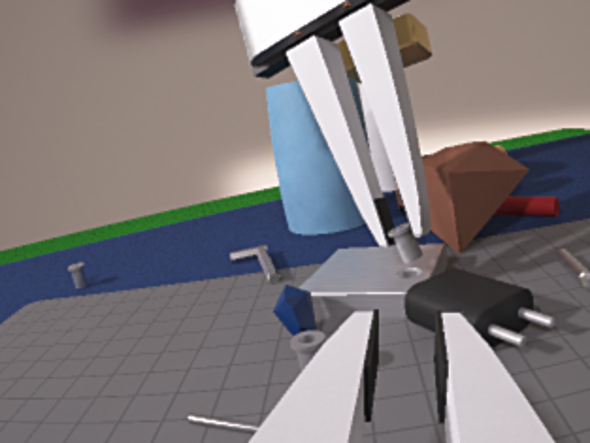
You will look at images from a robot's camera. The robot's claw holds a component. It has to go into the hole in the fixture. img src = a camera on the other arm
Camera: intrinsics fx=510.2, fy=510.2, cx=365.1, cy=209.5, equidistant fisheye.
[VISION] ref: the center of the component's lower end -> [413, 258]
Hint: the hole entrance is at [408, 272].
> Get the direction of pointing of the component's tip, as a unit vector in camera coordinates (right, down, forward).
[0.39, 0.92, 0.10]
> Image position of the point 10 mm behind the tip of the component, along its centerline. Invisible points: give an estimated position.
[406, 241]
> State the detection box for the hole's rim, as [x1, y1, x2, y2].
[397, 268, 419, 277]
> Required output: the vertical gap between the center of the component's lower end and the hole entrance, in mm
8.7
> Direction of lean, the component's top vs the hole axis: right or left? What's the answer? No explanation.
Left
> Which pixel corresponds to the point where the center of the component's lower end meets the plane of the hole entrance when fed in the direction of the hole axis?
[415, 273]
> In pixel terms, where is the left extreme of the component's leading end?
[403, 262]
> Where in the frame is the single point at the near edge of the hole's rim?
[408, 276]
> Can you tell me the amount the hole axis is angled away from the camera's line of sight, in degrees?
69
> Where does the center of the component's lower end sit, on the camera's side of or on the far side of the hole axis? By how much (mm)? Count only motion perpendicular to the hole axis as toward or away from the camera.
Can't tell exactly from this view: probably between 11.0 mm to the camera's side and 2.0 mm to the far side. A closer look or another angle would help.
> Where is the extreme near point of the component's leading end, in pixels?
[413, 261]
